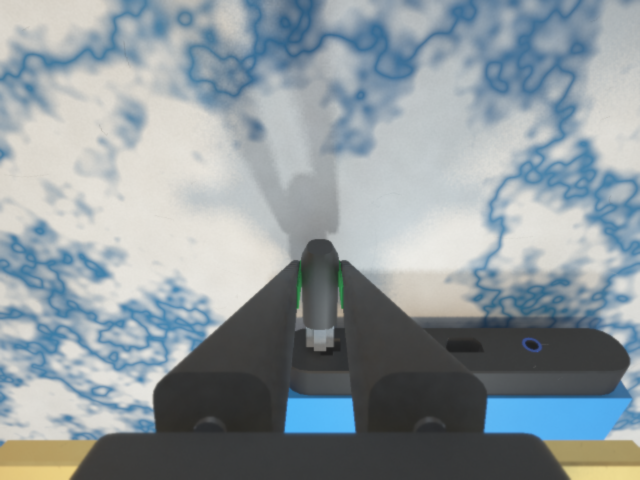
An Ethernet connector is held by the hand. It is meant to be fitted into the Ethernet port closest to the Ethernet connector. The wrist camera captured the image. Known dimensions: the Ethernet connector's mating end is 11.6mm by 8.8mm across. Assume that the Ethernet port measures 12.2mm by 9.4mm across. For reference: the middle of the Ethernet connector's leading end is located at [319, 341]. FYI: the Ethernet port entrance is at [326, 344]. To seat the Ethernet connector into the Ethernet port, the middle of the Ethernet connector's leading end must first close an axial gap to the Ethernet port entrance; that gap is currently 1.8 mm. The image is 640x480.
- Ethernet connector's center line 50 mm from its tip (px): [319, 252]
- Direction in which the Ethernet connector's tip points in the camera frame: [0.00, 0.80, 0.59]
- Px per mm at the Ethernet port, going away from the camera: 1.7
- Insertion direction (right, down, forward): [0.00, 0.80, 0.59]
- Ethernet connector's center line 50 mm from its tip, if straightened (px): [319, 252]
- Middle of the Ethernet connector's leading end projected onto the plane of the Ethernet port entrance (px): [319, 344]
